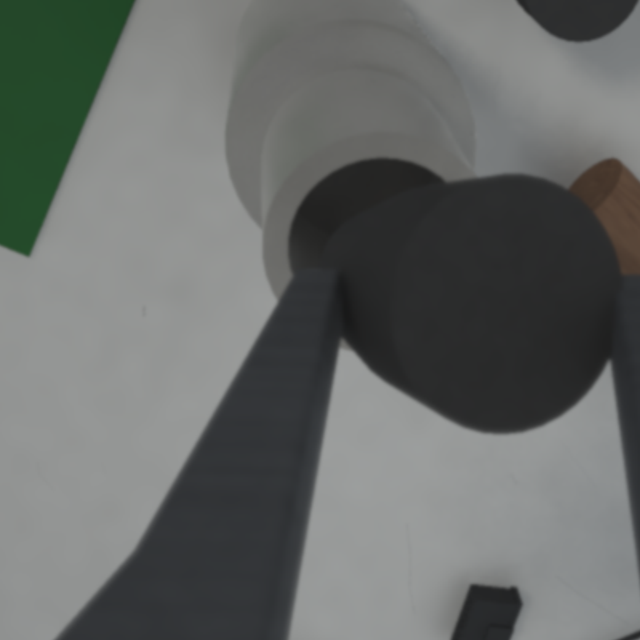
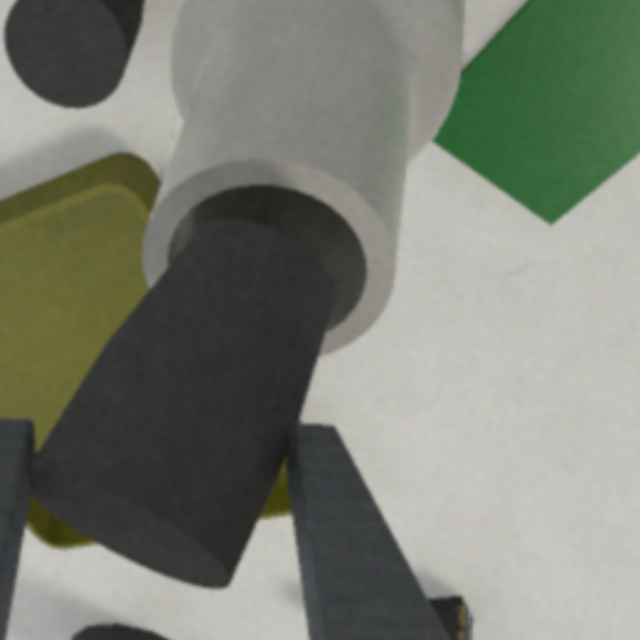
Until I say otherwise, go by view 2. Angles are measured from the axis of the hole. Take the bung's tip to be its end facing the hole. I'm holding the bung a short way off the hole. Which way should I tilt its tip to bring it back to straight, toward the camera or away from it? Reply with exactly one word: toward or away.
away

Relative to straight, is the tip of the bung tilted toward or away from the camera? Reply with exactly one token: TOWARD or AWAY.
TOWARD

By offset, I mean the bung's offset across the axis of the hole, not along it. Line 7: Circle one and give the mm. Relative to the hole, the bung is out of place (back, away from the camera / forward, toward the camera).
Forward, toward the camera, 2.7 mm

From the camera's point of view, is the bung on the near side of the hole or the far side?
The near side.

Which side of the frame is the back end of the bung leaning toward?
Left
